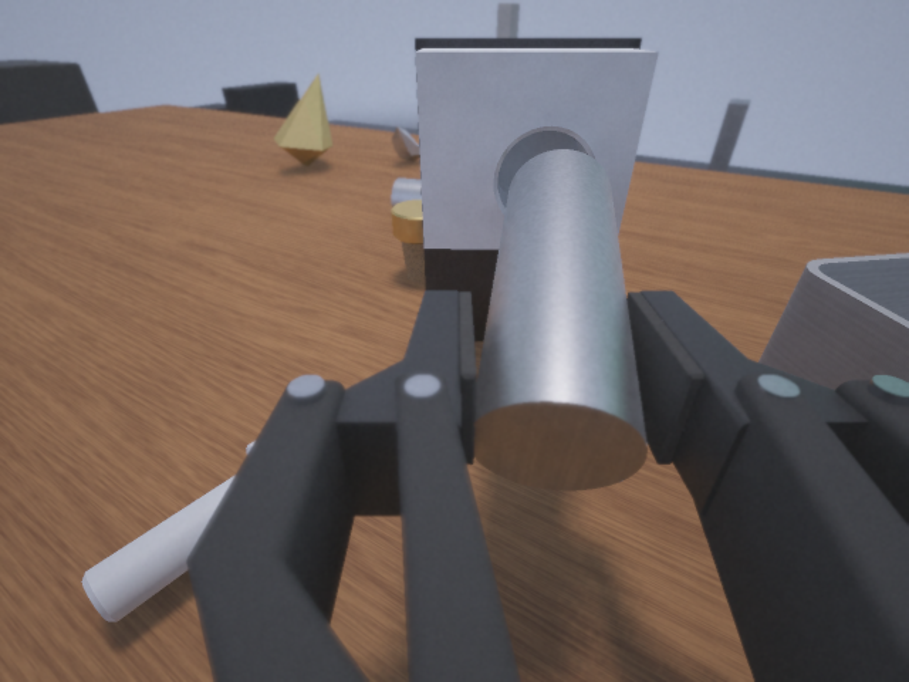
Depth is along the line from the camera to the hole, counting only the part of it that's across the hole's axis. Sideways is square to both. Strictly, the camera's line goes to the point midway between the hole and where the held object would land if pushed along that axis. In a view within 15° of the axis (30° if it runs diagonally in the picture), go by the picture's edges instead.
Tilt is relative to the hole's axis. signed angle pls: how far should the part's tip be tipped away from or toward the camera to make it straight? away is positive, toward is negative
+6°

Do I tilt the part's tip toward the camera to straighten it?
No.

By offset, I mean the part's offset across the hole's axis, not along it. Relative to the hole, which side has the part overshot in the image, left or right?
Right

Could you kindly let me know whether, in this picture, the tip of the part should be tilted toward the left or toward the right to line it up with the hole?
The tip should be tilted toward the left.

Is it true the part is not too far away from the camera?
No

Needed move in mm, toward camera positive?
2 mm
